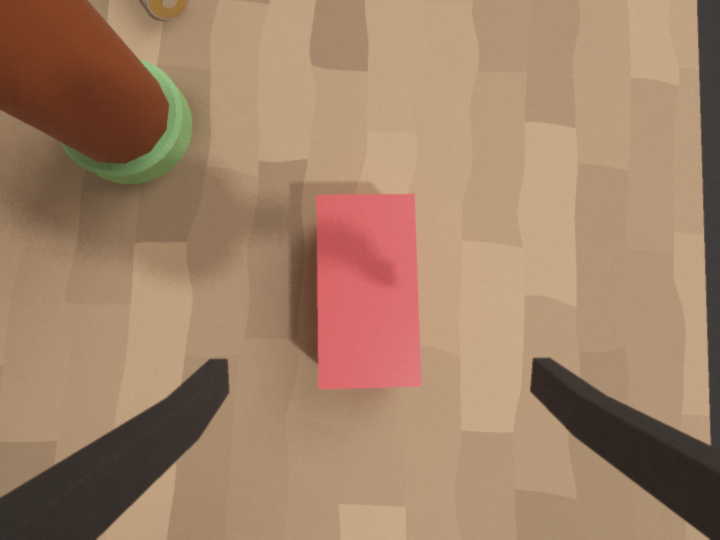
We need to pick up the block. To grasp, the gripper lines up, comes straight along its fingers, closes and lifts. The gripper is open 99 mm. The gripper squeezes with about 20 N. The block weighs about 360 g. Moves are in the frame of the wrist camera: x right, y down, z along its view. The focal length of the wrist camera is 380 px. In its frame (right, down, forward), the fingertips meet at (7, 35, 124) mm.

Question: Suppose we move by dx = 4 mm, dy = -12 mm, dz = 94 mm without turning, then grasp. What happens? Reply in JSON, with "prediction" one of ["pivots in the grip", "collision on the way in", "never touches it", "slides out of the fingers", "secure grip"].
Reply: {"prediction": "never touches it"}

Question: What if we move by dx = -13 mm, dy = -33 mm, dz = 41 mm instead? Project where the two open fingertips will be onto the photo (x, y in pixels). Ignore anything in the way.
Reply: (230, 273) and (458, 274)

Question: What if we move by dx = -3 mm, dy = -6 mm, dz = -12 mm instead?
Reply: (205, 365) and (539, 364)

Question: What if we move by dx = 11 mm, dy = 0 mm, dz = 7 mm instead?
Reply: (269, 370) and (553, 369)

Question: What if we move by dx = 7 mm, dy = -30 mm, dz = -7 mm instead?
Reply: (242, 284) and (562, 285)

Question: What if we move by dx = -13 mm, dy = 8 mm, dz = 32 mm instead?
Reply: (223, 374) and (464, 373)

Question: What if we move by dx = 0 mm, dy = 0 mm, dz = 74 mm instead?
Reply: (278, 336) and (467, 336)

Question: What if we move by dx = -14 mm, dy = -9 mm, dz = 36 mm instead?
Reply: (225, 329) and (460, 329)

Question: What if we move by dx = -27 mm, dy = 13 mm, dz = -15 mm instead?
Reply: (114, 436) and (460, 433)
